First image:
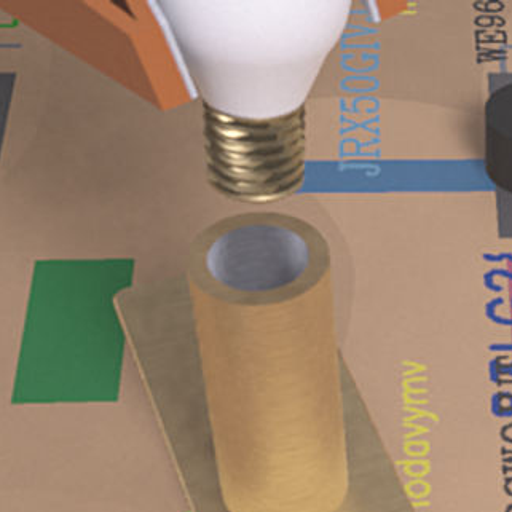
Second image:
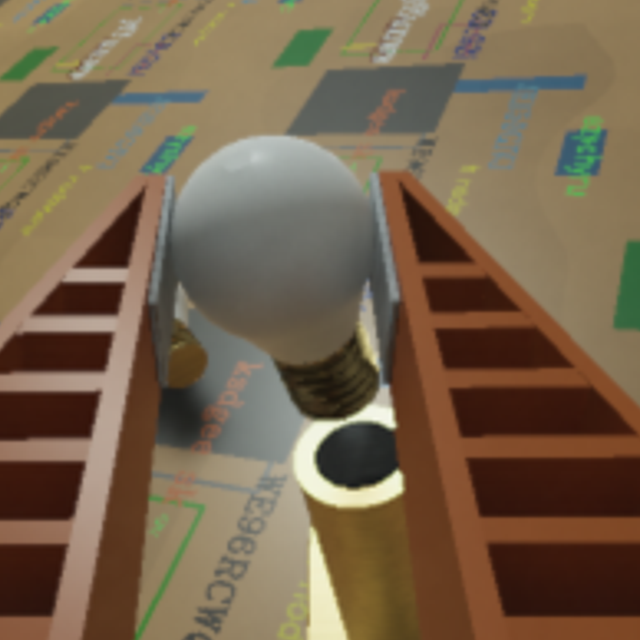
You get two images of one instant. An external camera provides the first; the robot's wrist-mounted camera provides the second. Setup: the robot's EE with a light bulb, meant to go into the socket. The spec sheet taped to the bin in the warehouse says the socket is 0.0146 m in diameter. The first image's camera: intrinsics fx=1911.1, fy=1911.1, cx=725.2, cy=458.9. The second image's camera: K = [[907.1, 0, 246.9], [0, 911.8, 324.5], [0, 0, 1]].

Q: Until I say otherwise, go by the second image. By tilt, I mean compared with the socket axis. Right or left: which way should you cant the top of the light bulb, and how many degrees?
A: Right, 7 degrees
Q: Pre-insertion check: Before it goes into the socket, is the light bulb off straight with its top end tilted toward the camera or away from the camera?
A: Its top end is tilted 5° toward the camera.
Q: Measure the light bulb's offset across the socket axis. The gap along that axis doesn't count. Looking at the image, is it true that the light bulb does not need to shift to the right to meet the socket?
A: No
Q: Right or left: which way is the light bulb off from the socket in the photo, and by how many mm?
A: Left, 1 mm
